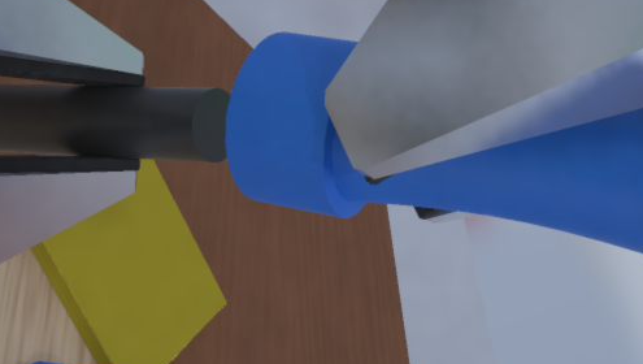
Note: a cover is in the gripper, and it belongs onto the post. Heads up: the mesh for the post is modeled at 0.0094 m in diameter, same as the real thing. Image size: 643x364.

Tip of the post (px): [217, 125]
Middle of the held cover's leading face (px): [275, 116]
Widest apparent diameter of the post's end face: 75 px
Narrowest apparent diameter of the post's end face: 47 px
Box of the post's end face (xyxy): [192, 88, 239, 162]
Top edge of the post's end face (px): [218, 88]
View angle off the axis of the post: 54 deg
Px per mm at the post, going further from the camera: 5.0
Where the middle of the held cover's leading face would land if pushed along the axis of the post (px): [185, 114]
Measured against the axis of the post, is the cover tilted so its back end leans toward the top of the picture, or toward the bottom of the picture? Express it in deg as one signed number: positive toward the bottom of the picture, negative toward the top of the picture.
7
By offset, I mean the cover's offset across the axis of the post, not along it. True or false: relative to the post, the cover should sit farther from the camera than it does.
True
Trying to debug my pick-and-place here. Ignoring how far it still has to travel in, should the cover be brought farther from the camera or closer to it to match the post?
Farther
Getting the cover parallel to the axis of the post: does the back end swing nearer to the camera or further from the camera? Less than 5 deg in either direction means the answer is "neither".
neither
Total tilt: 7 deg
